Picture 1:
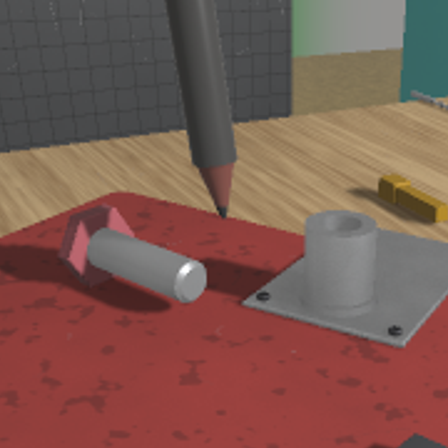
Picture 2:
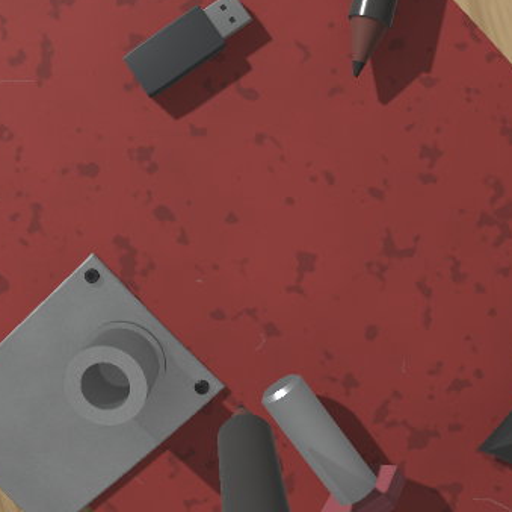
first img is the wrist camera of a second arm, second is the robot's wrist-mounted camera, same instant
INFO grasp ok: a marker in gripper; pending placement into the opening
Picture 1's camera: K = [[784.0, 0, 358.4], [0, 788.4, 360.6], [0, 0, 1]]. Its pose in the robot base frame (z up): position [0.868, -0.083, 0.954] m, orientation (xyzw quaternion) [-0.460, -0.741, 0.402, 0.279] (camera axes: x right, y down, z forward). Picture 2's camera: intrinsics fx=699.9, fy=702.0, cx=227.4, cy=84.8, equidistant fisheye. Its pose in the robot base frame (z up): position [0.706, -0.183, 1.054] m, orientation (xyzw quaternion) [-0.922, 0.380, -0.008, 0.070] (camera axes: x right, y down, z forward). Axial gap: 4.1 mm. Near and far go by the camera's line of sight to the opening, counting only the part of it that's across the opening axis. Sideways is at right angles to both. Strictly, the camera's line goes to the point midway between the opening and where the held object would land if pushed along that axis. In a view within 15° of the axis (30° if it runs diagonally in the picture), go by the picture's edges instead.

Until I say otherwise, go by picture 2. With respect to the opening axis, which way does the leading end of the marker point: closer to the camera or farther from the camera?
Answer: Closer

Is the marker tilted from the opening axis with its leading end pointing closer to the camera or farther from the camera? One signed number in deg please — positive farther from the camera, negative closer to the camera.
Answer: -6

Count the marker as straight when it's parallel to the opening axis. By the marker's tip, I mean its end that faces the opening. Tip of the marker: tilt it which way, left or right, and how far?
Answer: 7° to the right

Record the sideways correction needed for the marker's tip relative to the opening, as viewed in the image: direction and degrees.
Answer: Right, 7°

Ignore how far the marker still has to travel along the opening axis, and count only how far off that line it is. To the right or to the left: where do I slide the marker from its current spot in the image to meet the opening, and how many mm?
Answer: To the left, 40 mm

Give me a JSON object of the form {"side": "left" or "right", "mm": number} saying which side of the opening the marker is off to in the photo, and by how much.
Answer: {"side": "right", "mm": 40}
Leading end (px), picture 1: [224, 218]
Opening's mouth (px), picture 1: [341, 223]
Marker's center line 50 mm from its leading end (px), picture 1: [199, 62]
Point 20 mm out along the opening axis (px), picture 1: [342, 168]
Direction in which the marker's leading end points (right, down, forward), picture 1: [0.08, 0.90, 0.43]
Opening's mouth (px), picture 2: [105, 386]
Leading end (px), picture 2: [241, 407]
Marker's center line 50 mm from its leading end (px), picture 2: [254, 500]
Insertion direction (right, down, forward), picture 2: [0.04, 0.14, 0.99]
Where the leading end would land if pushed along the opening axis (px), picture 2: [241, 402]
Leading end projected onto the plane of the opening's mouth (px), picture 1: [224, 230]

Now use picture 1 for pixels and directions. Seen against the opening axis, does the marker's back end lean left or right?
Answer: Left

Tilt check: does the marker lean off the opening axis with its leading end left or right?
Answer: Right

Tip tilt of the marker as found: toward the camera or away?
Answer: As found, the tip is tilted 6° toward the camera.

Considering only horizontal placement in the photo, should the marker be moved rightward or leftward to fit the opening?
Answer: It should be moved rightward.
